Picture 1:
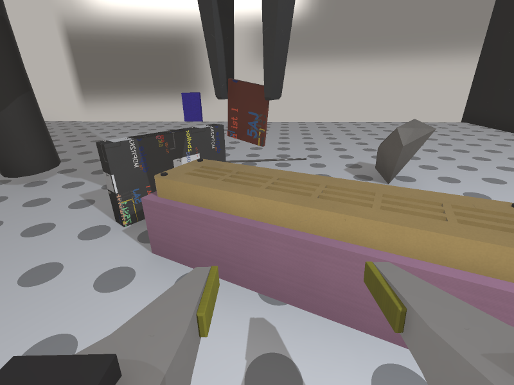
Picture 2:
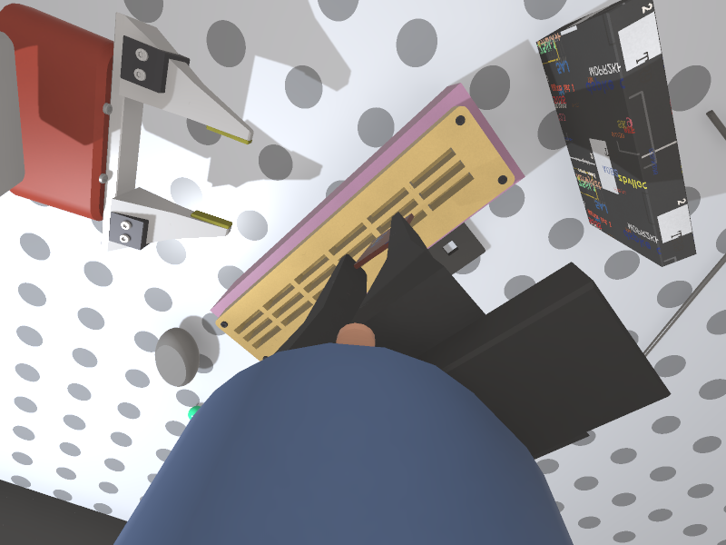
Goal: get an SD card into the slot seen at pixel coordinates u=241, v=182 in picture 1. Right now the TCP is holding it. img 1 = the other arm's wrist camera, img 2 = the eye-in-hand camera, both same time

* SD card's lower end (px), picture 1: (245, 140)
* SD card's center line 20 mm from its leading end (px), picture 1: (247, 106)
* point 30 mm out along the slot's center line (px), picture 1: (239, 132)
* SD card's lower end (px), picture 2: (393, 228)
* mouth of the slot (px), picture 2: (387, 206)
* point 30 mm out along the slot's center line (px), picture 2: (387, 223)
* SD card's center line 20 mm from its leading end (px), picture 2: (383, 243)
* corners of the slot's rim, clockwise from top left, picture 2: (366, 218), (403, 186), (409, 193), (371, 224)
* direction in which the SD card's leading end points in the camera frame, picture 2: [0.30, -0.42, 0.86]
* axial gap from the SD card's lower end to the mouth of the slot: 24.2 mm
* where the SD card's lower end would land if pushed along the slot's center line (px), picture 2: (392, 214)
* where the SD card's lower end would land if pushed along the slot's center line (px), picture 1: (246, 180)
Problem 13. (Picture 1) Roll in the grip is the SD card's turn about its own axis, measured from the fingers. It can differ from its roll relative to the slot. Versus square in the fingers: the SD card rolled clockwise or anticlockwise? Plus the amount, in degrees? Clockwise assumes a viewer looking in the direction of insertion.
clockwise, 2 degrees
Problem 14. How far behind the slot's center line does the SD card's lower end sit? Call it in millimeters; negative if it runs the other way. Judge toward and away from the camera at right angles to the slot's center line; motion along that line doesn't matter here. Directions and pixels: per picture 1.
4.2
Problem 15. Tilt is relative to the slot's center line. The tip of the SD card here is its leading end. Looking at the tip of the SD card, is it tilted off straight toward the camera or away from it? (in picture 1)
Away
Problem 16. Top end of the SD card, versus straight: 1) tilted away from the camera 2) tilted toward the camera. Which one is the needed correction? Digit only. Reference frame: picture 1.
1
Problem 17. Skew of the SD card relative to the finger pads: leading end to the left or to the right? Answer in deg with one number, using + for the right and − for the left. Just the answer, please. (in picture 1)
-10
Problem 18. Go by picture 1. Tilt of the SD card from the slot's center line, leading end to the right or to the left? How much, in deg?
left, 4 degrees
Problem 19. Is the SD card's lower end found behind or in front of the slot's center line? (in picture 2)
behind
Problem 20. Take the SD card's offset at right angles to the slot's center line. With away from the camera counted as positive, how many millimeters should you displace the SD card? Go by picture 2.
-4.6 mm
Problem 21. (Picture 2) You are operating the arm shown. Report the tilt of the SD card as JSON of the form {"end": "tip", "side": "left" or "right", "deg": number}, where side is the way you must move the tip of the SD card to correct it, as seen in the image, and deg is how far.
{"end": "tip", "side": "left", "deg": 14}
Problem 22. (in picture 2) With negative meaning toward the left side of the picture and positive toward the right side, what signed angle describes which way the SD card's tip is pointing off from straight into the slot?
+14°
